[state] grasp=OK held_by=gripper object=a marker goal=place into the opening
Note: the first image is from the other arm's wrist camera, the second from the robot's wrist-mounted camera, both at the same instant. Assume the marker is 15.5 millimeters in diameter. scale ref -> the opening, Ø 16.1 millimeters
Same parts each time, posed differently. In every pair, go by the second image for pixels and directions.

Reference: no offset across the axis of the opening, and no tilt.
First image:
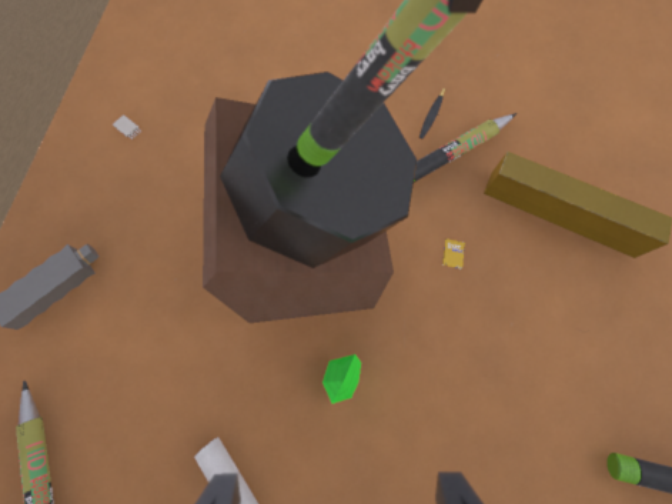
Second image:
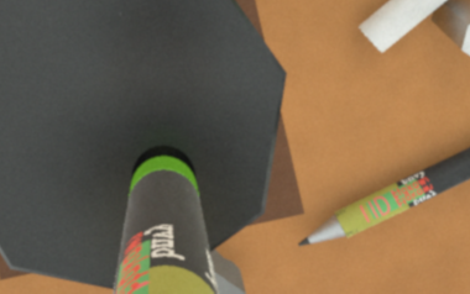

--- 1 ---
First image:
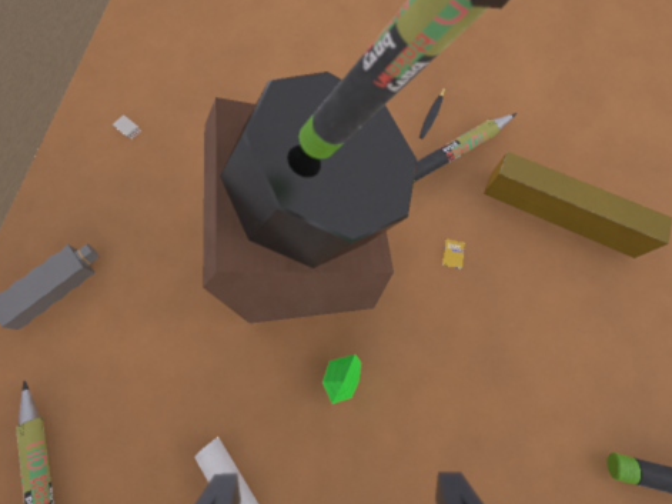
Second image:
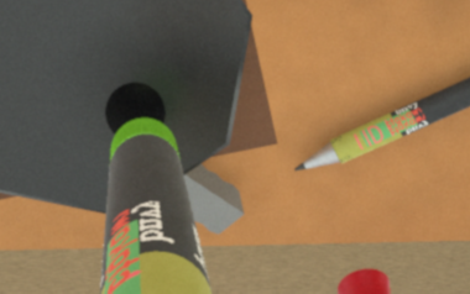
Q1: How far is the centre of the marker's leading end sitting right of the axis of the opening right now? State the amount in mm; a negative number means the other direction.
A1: 4.2
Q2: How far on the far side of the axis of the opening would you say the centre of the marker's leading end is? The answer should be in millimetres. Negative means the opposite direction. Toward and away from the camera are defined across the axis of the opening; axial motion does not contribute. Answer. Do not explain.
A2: 2.4
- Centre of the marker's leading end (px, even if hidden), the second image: x=143, y=149
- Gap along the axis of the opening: 21.0 mm

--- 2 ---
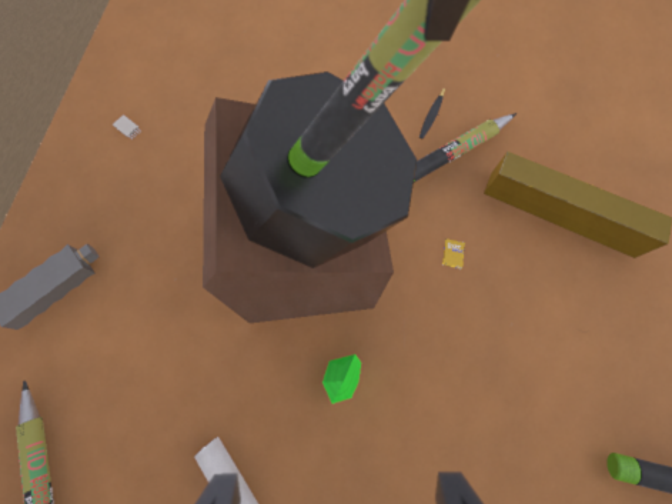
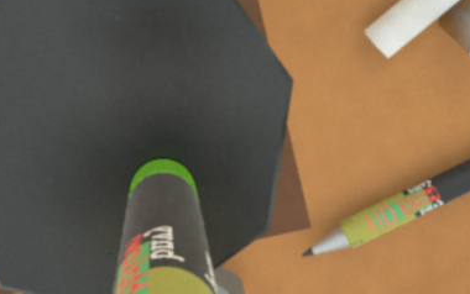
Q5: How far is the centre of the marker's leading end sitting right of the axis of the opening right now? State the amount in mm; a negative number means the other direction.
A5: 0.0
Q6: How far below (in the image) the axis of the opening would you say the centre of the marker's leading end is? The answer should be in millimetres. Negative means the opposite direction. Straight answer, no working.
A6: -0.1
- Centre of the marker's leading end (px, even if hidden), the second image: x=163, y=192
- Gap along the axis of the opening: 0.2 mm

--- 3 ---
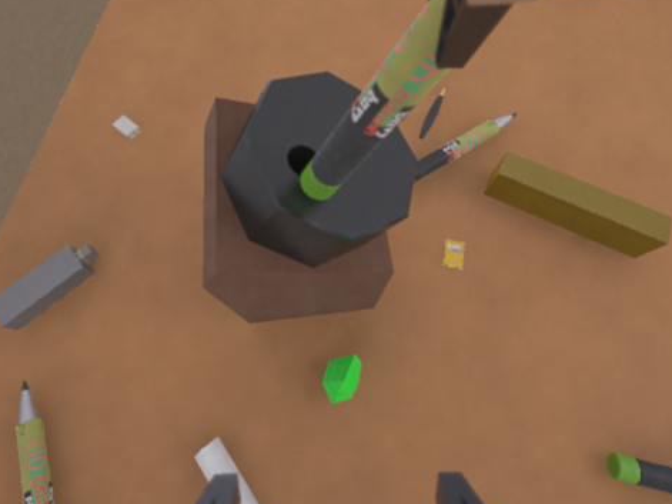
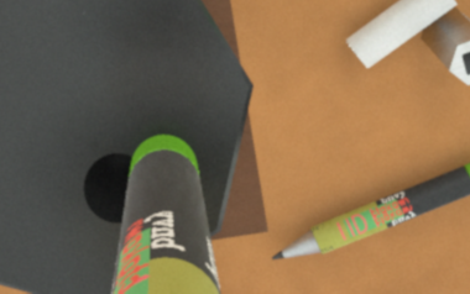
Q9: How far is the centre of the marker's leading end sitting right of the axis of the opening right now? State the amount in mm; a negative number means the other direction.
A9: 11.1
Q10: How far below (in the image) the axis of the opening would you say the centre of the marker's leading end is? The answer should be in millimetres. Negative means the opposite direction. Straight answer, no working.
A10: -5.3
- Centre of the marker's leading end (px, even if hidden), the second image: x=164, y=167
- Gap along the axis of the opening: 2.4 mm
